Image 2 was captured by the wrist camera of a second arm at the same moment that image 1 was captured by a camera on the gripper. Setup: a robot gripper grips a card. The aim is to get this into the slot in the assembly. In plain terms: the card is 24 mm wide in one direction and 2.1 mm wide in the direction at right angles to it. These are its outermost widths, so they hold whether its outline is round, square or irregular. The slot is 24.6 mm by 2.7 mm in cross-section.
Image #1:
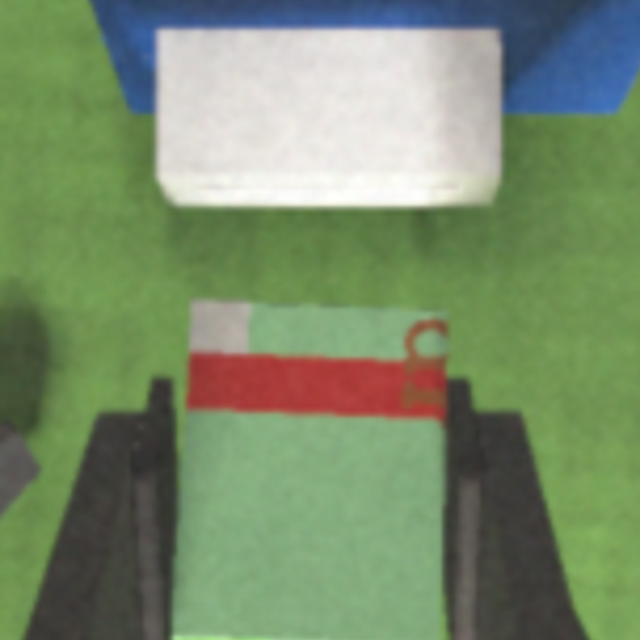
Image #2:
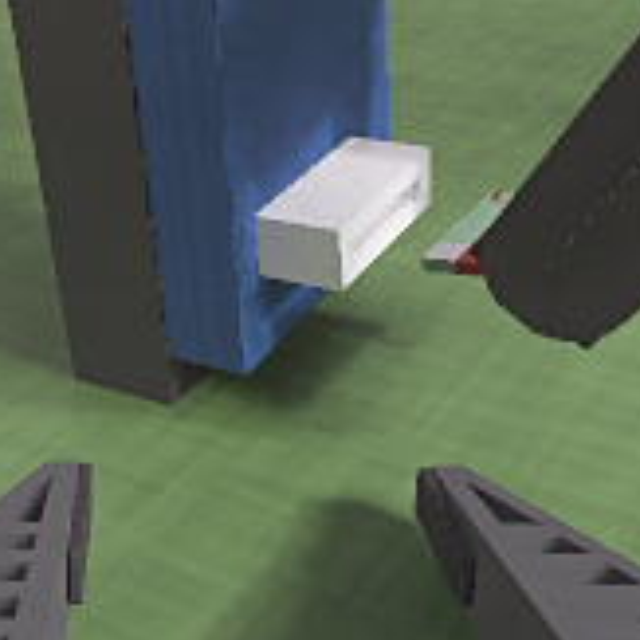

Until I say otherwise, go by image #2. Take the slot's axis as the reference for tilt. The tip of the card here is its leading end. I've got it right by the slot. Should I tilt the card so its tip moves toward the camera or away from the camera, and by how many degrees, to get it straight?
Tip toward the camera, 5°
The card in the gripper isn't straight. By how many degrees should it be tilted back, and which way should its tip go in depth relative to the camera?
5°, tip toward the camera
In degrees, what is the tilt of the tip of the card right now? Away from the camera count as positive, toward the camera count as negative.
+5°
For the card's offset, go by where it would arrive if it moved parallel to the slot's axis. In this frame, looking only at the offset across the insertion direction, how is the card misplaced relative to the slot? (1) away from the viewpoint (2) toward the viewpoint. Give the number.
2
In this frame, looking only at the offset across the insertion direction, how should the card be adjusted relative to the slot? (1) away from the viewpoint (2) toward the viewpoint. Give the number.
1
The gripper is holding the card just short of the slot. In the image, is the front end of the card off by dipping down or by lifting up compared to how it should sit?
down
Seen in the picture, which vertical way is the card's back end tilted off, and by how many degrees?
Up, 5°
